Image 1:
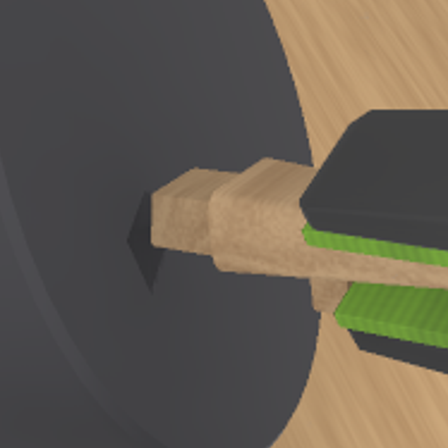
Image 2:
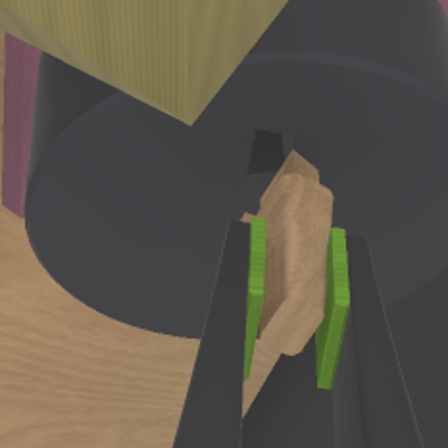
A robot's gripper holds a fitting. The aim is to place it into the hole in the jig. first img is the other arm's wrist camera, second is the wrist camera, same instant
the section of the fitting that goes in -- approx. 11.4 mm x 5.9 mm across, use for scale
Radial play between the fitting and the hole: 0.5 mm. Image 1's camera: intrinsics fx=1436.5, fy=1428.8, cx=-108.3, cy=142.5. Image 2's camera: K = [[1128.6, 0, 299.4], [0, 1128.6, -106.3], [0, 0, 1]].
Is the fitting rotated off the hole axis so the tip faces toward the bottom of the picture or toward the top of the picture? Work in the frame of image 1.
up
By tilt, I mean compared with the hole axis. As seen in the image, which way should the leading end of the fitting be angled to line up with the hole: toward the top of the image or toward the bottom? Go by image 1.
bottom
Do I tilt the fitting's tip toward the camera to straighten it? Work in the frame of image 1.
Yes.
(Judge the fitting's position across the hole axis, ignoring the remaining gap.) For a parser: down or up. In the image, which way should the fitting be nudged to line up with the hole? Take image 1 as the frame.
down
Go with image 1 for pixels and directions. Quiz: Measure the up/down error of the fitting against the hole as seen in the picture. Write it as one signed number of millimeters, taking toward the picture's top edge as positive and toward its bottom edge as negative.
+3.1 mm
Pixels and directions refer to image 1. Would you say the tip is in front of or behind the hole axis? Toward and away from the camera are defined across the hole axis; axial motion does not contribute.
in front
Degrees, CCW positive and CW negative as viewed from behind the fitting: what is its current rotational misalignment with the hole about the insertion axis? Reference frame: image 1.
-21°
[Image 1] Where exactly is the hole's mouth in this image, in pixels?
(150, 235)
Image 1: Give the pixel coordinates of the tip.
(174, 203)
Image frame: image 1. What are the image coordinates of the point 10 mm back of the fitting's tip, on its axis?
(249, 214)
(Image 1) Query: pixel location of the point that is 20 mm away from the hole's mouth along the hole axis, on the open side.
(307, 202)
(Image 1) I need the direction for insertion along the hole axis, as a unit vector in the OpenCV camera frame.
[-0.77, 0.22, 0.60]
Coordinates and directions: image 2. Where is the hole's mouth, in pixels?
(270, 154)
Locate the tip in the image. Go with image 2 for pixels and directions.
(291, 179)
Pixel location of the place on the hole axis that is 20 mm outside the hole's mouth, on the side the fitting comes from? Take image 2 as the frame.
(281, 253)
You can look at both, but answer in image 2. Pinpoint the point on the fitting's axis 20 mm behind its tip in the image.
(291, 253)
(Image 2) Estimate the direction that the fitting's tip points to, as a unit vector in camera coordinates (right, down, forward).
[-0.01, -0.34, 0.94]
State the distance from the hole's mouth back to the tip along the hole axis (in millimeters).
4.8
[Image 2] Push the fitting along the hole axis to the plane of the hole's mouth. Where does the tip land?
(288, 157)
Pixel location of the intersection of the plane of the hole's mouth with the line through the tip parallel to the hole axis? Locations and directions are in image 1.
(139, 211)
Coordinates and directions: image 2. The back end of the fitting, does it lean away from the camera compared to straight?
No
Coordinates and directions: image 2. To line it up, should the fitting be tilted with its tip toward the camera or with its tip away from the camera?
Tilt it 19° with its tip toward the camera.
